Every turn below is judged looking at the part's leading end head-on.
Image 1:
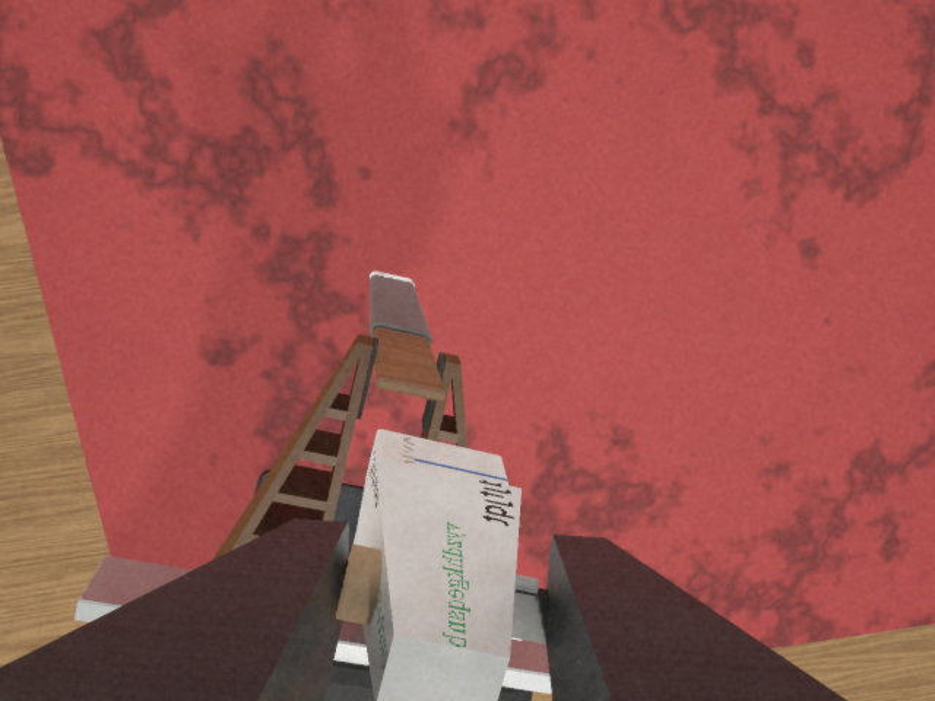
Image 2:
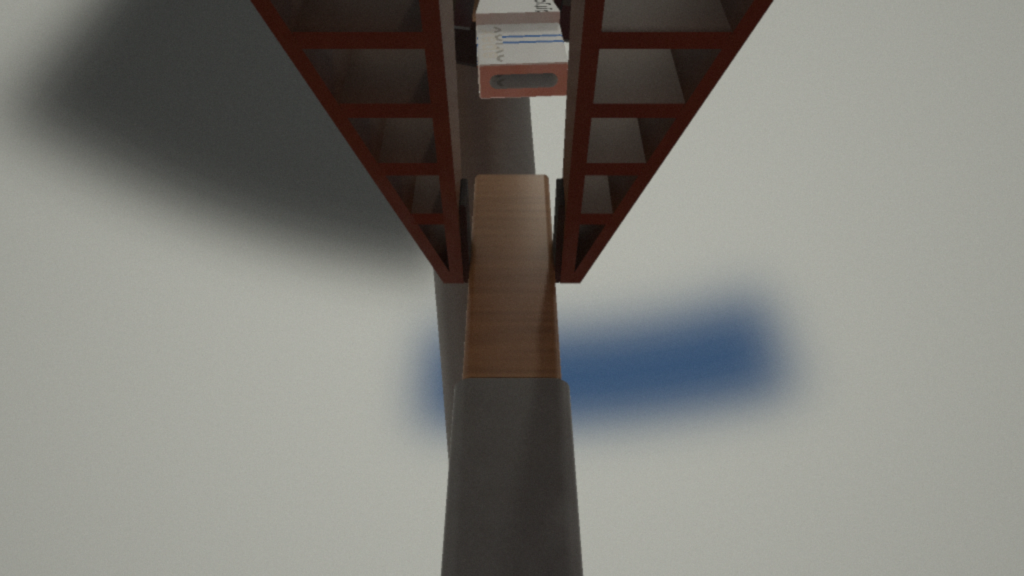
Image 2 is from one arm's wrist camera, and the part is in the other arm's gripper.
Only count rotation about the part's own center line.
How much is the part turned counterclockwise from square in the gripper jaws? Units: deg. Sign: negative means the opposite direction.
11
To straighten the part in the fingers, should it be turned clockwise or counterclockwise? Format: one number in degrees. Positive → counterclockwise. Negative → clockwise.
-11
